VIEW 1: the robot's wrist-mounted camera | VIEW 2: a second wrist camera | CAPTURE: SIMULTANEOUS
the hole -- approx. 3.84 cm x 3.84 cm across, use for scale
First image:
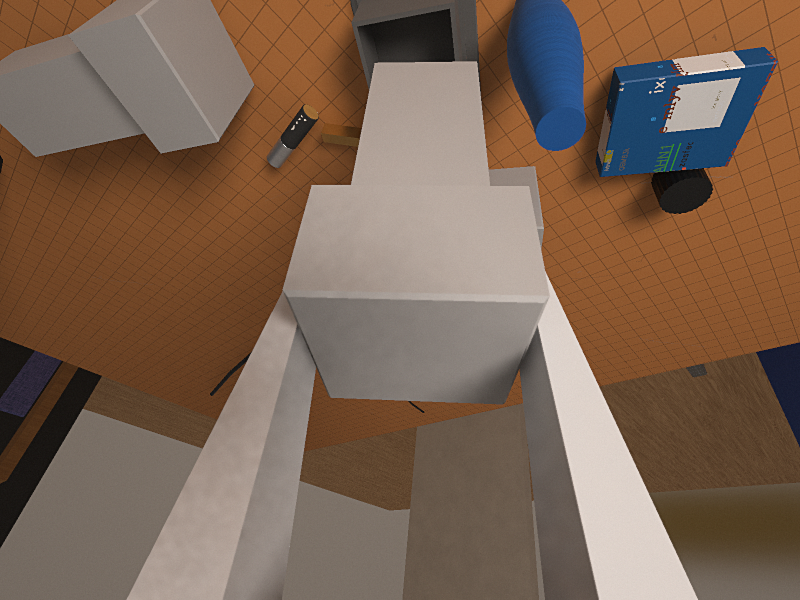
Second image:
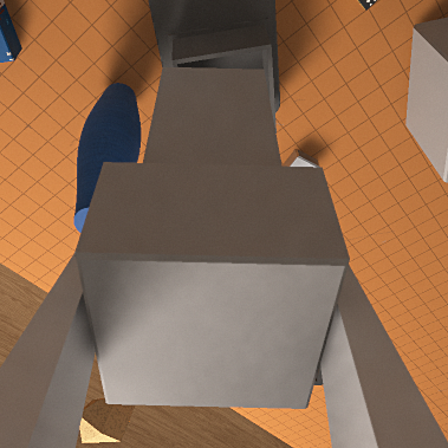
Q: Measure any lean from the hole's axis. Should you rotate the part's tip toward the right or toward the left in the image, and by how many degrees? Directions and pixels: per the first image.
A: Toward the right, 3.0°
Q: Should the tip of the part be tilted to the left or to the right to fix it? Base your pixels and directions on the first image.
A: The tip should be tilted to the right.
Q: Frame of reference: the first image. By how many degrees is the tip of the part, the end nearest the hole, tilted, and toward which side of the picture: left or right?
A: 3.0° to the left
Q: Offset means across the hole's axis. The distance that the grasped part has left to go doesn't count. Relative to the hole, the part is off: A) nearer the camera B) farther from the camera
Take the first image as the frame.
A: B
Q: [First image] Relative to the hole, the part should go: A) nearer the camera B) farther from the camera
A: A
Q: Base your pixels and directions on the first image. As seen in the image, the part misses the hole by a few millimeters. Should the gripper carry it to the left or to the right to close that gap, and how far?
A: To the left, 9.0 mm
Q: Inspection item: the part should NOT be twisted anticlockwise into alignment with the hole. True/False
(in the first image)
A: False
